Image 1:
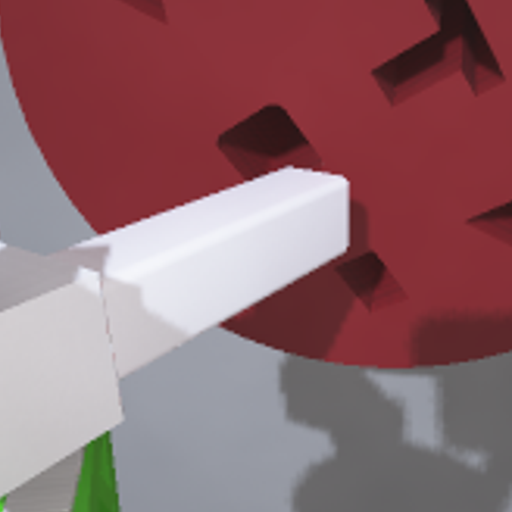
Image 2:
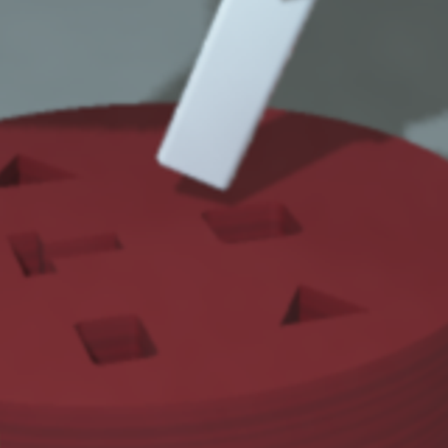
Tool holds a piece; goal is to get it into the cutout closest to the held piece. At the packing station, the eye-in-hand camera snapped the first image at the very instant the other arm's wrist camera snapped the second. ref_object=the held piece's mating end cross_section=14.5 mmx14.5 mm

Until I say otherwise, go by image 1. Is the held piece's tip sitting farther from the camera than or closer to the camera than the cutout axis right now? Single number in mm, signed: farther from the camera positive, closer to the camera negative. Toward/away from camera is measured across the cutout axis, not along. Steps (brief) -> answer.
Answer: Image 1: leading end at (318, 209), cutout at (269, 153)
Image 2: leading end at (200, 154), cutout at (252, 222)
Let g be the gap along the axis, d the offset away from image 1's camera, and s the offset to the right in image 1
s ≈ 11.7 mm
In image 1 it looks 6.2 mm out along the axis: 0.57 g + 0.82 d - 0.06 s = 6.2
In image 2 it looks 13.1 mm out along the axis: 0.91 g + 0.34 d + 0.22 s = 13.1
Solving: g = 11.4 mm, d = 0.5 mm
Final answer: +0.5

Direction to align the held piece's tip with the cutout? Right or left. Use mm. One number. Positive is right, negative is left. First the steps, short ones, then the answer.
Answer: Leading end at (318, 209), cutout at (269, 153)
Gap along the axis ≈ 11.3 mm
Pushed straight in, it lands at (326, 174)
Its miss has a component of 59.9 px right
Scale that way ≈ 5.1 px/mm
Offset = 59.9 / 5.1 = 11.7 mm
Final answer: -11.7

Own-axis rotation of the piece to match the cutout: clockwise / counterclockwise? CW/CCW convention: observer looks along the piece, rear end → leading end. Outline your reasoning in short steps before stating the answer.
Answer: Across its leading end, its midline runs from (317, 175) to (318, 241)
Matched to the cutout, that would run from (304, 177) to (330, 240)
So it's rolled about 28° clockwise
Final answer: counterclockwise

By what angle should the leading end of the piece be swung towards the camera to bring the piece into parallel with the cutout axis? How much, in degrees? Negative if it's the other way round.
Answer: +11

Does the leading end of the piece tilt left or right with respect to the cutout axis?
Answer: right

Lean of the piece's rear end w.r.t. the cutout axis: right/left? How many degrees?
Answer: left, 29°

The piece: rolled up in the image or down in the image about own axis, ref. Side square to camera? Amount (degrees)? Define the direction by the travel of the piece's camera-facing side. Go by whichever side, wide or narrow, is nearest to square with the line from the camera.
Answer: down, 29°

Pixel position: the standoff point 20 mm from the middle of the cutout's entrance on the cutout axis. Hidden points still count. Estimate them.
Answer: (248, 217)

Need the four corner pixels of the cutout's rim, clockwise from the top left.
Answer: (211, 139), (277, 99), (327, 167), (263, 201)

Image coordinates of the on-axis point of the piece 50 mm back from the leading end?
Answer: (118, 301)

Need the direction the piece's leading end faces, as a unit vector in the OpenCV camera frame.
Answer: [0.56, -0.44, 0.71]

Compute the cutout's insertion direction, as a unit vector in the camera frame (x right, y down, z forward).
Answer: [0.15, -0.78, 0.61]

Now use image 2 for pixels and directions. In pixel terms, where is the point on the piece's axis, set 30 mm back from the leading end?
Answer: (248, 45)

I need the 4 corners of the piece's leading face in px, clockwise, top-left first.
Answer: (178, 120), (238, 145), (222, 188), (160, 163)

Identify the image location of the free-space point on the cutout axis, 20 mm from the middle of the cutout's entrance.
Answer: (249, 123)

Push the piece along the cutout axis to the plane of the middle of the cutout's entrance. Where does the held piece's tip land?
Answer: (202, 208)

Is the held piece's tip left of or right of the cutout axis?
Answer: left

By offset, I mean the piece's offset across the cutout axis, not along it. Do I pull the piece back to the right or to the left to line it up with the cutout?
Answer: right

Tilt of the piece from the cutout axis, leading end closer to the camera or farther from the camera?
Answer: farther

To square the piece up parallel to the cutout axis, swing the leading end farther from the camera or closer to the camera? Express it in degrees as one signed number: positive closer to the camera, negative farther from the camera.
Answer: +26
